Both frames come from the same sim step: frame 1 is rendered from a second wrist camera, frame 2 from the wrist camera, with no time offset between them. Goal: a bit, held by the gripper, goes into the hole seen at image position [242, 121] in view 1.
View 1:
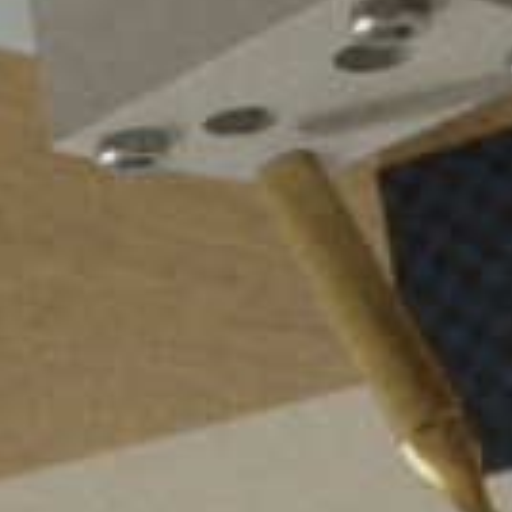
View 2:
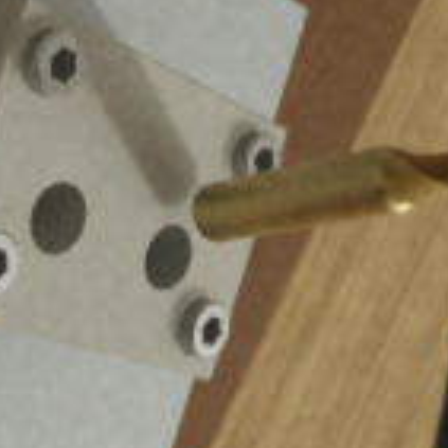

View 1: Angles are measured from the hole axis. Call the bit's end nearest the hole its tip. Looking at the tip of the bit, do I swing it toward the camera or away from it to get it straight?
Toward

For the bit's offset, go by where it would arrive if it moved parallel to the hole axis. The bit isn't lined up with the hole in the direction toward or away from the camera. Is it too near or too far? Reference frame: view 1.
Too far

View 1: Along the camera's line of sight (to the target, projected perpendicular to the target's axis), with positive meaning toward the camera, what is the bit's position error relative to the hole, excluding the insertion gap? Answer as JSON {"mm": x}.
{"mm": -5.4}

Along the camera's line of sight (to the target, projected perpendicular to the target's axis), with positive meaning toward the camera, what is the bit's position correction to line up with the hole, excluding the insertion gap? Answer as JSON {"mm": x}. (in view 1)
{"mm": 5.4}

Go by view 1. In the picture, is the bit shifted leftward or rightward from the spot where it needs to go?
It's shifted rightward.

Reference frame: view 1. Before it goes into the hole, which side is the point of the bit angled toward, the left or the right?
It's angled toward the left.
